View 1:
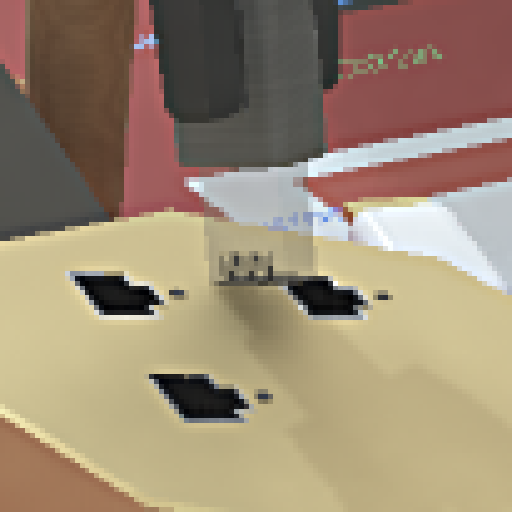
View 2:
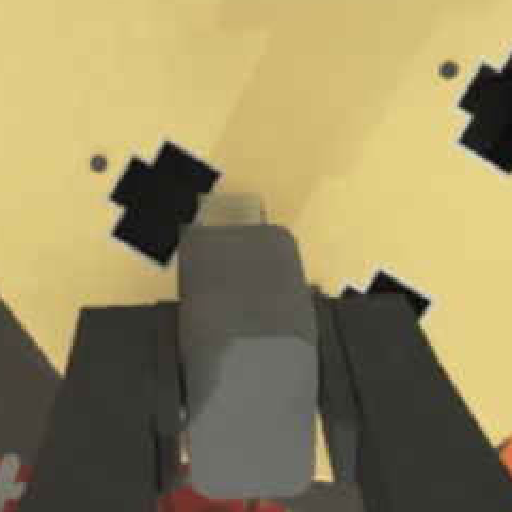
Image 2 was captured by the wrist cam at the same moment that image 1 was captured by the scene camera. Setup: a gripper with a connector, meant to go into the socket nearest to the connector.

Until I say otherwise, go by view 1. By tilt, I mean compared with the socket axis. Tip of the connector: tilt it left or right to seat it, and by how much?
Left by 17°
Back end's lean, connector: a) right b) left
b
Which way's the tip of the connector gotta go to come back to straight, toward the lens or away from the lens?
Away
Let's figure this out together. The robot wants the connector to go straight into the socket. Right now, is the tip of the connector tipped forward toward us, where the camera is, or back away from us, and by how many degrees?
Forward toward us, 13 degrees.
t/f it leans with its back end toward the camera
false
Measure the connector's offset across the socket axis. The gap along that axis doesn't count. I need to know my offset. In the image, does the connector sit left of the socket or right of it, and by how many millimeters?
Left of it, 7.2 mm
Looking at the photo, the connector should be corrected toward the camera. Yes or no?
No
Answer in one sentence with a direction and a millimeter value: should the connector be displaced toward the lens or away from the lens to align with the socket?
It should be displaced 3.8 mm away from the lens.
